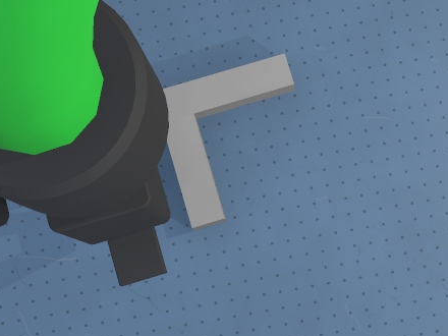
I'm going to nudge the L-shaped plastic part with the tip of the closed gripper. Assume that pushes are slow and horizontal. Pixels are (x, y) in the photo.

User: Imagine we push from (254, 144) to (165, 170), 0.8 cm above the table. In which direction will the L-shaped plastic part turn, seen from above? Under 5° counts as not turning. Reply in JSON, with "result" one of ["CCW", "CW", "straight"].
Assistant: {"result": "CW"}
